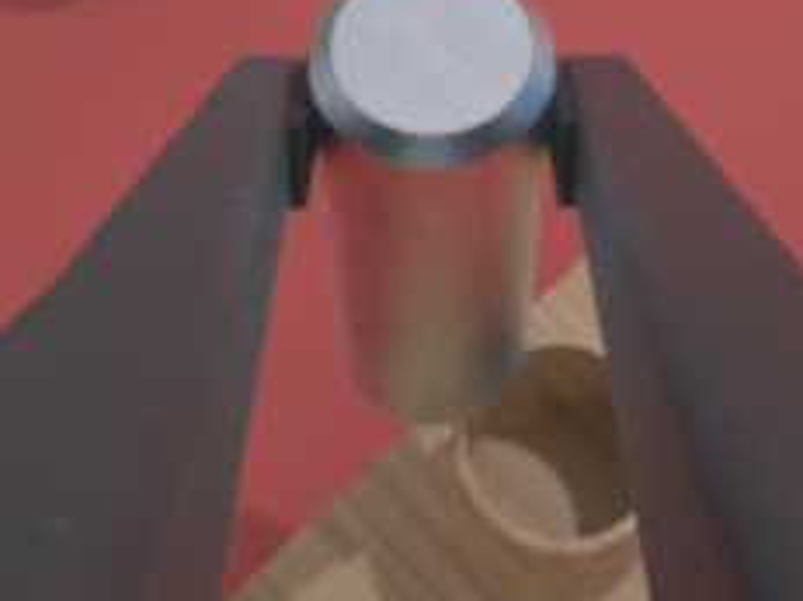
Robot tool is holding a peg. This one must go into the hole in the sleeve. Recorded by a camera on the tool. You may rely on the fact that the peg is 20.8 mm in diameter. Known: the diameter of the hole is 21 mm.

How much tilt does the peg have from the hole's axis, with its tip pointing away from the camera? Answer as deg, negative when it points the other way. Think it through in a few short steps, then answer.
Tip at [433, 338]
50 mm back along its center line: [432, 112]
If it were straight, that would be at [432, 112]
The difference has a component of 0.0 px toward the camera
At about 10.0 px/mm, that's 0.0 / 10.0 = 0.0 mm
Its tail end leans asin(0.0 / 50) = 0° that way
Answer: 0

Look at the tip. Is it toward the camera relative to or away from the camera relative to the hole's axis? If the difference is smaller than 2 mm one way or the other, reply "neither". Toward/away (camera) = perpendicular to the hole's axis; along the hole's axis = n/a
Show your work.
Tip at [433, 338], hole at [562, 438]
Gap along the axis ≈ 2.0 mm
Pushed straight in, it lands at [433, 345]
Its miss has a component of 81.0 px away from the camera
Scale that way ≈ 8.99 px/mm
Offset = 81.0 / 8.99 = 9.0 mm
Answer: away

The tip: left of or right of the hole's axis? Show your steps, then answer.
Tip at [433, 338], hole at [562, 438]
Gap along the axis ≈ 2.0 mm
Pushed straight in, it lands at [433, 345]
Its miss has a component of 135.0 px left
Scale that way ≈ 9.11 px/mm
Offset = 135.0 / 9.11 = 14.8 mm
Answer: left
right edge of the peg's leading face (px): [508, 345]
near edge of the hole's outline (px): [557, 539]
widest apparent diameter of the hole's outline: 199 px
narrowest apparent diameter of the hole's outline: 190 px
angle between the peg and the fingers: 49 degrees
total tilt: 0 degrees
